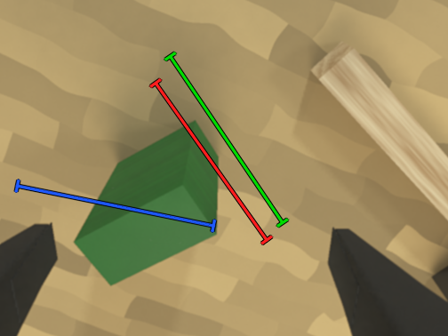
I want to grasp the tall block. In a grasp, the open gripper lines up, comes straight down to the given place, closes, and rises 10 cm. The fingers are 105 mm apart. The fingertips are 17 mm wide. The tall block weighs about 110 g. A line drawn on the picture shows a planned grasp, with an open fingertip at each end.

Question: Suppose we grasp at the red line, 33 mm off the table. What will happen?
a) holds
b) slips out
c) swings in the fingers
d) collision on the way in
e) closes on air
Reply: a
